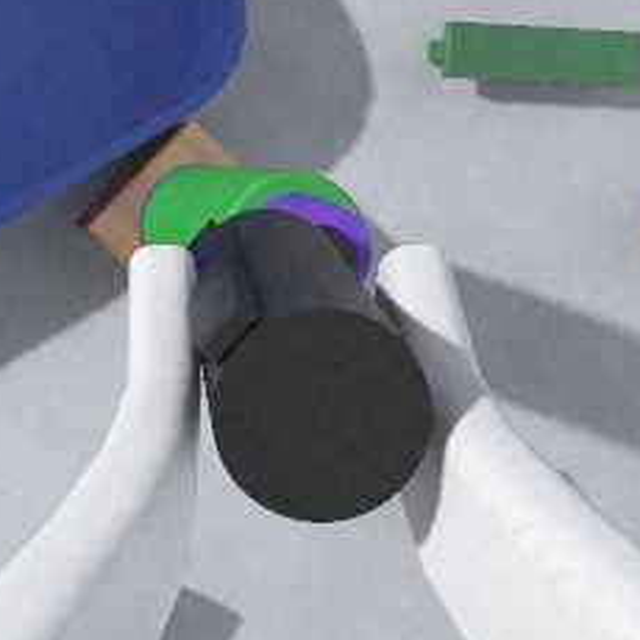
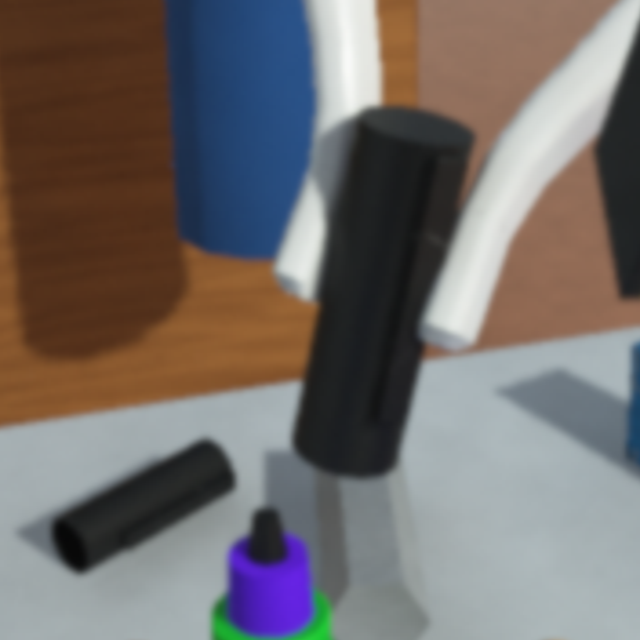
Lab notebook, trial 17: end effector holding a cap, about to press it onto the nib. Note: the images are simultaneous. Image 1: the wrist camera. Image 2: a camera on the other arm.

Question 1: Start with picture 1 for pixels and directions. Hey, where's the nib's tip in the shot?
(341,257)

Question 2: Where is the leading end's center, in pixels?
(265,284)

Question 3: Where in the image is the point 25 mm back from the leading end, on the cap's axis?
(288,336)

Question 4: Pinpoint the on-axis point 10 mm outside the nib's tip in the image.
(370,263)

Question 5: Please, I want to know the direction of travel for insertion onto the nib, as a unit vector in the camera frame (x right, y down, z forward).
[-0.19, -0.02, 0.98]

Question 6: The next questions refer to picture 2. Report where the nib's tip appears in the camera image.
(265,513)

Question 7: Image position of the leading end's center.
(344,450)

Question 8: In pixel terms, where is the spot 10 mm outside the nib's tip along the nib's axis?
(263,457)

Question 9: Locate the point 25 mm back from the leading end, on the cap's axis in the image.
(377,299)

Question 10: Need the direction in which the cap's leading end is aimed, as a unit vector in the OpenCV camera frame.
[-0.17, 0.92, 0.35]

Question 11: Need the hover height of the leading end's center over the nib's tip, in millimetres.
13.0

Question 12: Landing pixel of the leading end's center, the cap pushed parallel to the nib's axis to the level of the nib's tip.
(346,525)

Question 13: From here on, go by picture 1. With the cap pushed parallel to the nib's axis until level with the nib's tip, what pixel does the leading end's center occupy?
(234,274)

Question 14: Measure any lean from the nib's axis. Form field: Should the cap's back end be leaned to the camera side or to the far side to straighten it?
The back end should be leaned 9° to the far side.

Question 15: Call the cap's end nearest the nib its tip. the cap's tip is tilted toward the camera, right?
no

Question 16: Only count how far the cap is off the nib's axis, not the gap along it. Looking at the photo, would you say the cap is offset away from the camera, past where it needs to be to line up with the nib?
No

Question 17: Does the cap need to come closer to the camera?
No.

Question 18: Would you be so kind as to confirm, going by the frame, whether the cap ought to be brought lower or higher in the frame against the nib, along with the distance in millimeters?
Higher, 5.0 mm

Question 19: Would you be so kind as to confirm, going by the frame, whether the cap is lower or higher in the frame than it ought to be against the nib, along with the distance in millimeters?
Lower, 5.0 mm

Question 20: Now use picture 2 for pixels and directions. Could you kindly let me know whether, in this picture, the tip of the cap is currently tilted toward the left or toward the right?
The tip is tilted toward the left.

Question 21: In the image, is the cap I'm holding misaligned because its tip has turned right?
No
